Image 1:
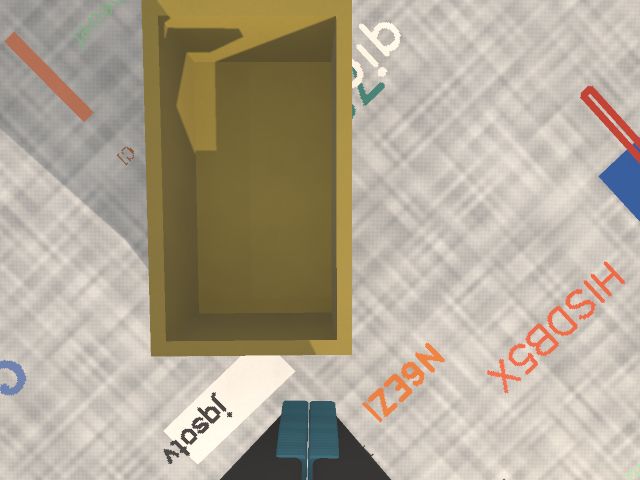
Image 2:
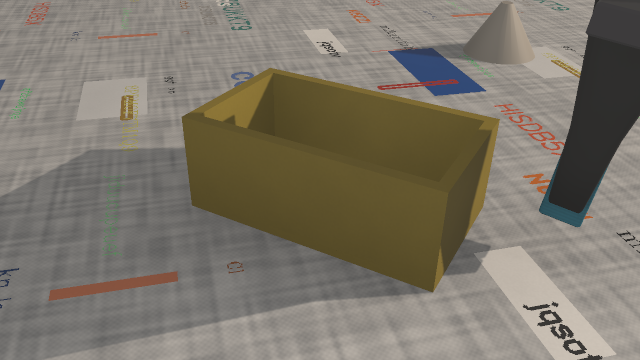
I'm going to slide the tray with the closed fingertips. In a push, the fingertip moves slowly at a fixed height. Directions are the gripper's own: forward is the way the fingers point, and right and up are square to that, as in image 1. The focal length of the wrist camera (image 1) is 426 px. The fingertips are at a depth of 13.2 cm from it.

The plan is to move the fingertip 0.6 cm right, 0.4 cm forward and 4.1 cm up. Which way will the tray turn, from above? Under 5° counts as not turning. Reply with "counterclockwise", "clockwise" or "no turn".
counterclockwise
